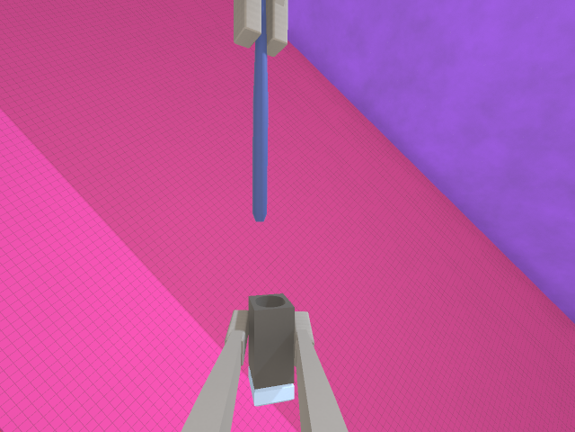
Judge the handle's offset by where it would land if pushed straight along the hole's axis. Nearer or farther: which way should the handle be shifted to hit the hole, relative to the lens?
Nearer
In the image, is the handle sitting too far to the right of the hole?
No
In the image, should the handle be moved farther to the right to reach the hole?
Yes
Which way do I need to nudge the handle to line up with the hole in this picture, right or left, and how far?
Right, 5.4 mm
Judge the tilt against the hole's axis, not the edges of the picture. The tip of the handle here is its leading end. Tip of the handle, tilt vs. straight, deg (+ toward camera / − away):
-7°
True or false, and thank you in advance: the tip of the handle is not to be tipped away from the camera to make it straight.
True
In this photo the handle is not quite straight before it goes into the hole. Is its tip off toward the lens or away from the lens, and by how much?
Away from the lens, 7°
